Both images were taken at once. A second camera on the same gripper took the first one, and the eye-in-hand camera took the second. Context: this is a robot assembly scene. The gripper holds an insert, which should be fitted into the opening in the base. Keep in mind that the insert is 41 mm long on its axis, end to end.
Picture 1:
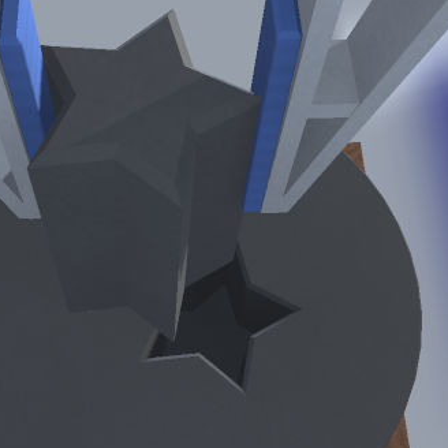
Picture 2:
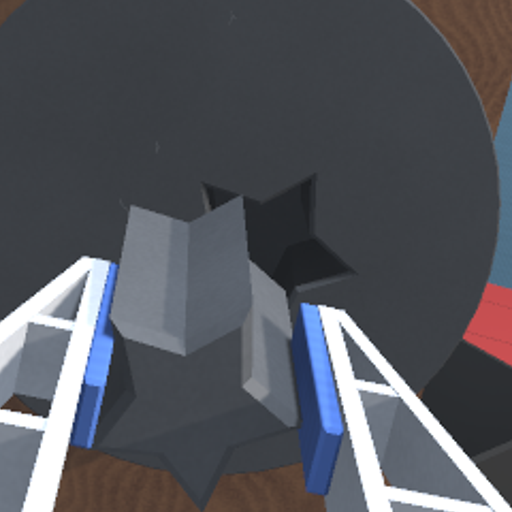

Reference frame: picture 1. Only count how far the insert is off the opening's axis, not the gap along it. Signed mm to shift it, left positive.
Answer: -12 mm
